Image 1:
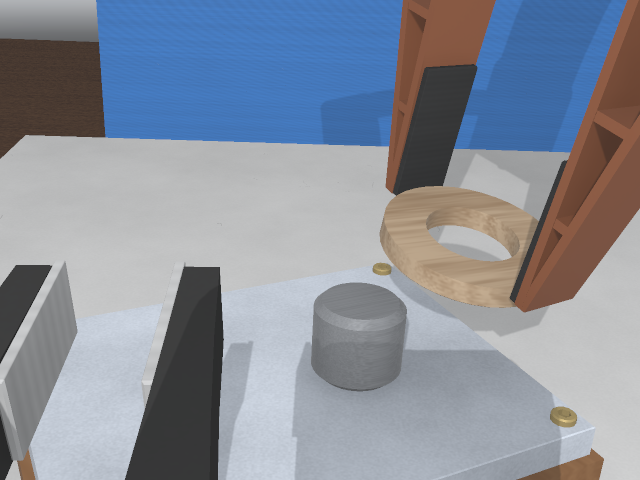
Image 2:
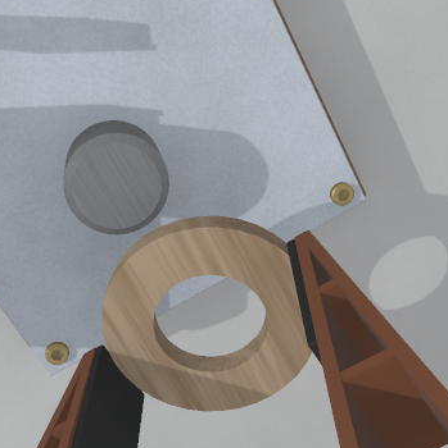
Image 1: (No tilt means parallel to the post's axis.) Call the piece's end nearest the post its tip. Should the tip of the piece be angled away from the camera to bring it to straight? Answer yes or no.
no
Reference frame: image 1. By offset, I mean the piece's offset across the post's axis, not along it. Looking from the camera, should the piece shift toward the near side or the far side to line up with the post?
Near side
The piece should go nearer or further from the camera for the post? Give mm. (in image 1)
Nearer, 23.9 mm.
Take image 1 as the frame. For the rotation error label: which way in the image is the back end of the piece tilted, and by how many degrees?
Right, 8.5°
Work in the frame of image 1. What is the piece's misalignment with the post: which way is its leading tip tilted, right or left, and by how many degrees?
Left, 8.5 degrees
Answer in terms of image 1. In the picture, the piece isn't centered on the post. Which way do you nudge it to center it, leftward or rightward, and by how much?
Leftward, 26.3 mm
